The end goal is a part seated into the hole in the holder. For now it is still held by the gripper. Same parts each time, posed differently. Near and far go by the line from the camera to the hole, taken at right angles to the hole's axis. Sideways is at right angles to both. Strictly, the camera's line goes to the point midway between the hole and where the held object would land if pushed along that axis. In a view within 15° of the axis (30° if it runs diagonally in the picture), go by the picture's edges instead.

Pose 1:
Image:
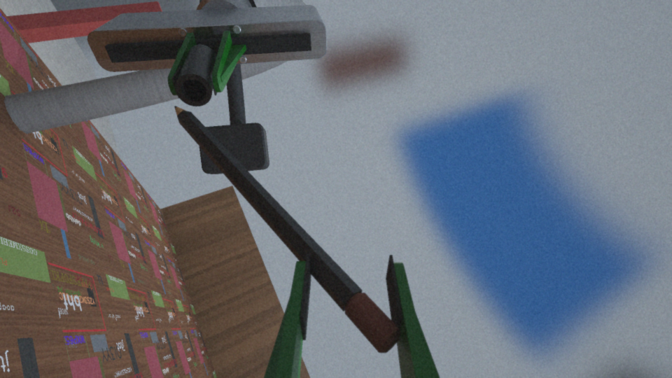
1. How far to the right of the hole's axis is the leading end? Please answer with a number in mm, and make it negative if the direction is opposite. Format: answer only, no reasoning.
-5
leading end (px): (175, 106)
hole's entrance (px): (193, 90)

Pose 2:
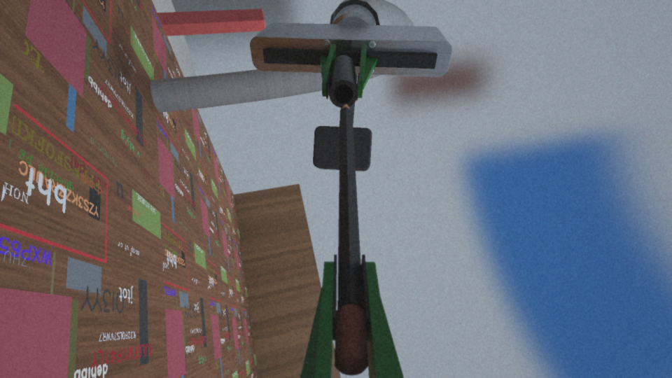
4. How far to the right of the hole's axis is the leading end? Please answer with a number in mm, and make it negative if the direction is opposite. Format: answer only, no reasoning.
1
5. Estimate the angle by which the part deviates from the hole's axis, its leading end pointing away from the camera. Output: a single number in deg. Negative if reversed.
0
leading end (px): (345, 103)
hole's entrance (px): (343, 94)
